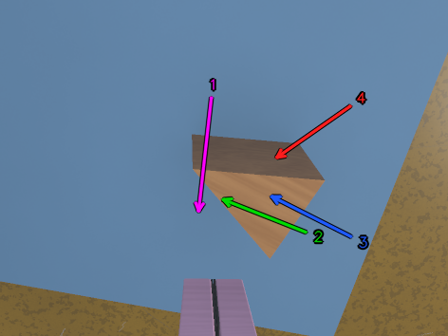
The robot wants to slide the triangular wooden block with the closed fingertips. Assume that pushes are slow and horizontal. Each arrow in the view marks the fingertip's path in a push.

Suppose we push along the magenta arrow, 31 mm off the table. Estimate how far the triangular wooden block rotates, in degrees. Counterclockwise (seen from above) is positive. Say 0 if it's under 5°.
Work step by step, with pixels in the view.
The push goes from [211, 97] to [198, 210].
In the view, it goes mostly down.
The center of mass is at [255, 181]. Projected to the push's height, it's at [259, 194].
The push's line passes left of the center of mass.
Pushing down, left of the center of mass, turns it counterclockwise.
Answer: 59
